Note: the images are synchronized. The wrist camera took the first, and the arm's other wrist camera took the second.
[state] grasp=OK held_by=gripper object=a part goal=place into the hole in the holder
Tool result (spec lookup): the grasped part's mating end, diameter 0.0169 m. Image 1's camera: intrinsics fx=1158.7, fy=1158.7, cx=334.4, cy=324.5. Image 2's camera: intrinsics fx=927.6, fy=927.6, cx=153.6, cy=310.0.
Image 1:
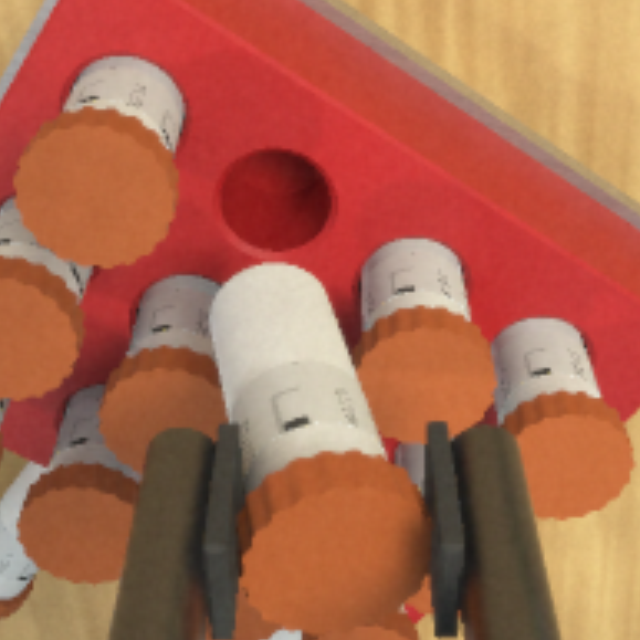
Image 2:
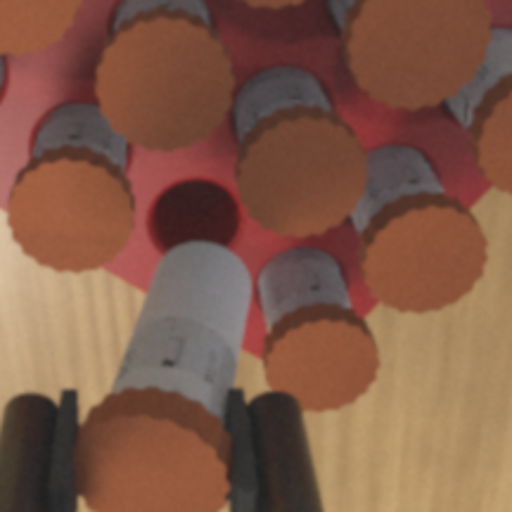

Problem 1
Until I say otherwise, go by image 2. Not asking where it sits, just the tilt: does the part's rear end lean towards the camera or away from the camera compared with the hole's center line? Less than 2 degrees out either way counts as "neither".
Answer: neither
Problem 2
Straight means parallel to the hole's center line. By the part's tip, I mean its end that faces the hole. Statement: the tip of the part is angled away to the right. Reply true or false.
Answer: true
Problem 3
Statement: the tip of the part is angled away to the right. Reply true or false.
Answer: true
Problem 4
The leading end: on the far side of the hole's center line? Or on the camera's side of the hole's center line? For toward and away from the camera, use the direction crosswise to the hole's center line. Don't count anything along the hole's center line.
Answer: camera's side
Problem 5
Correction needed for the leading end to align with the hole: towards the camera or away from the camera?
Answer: away
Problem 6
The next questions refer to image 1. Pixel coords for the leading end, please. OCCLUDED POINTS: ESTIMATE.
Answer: (268, 312)
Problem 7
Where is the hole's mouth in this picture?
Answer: (275, 205)
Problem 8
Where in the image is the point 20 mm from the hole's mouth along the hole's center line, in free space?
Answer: (270, 269)
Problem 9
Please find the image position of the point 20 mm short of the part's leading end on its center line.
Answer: (292, 396)
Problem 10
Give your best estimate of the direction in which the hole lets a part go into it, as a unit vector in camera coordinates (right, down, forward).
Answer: [-0.01, -0.54, 0.84]
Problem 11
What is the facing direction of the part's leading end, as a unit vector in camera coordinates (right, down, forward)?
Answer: [-0.20, -0.54, 0.82]
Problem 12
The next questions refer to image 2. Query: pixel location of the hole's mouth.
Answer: (196, 222)
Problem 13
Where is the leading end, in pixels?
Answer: (203, 282)
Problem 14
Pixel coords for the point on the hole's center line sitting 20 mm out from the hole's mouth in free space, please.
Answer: (200, 273)
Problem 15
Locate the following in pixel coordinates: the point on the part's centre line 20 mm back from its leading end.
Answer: (184, 347)
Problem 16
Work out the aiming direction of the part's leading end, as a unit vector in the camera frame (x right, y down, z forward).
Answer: [0.19, -0.53, 0.83]
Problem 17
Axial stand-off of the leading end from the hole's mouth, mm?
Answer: 27 mm
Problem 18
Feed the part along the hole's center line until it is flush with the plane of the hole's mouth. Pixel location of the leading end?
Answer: (196, 210)
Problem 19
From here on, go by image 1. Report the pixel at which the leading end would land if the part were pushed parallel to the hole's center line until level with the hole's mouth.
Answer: (276, 220)
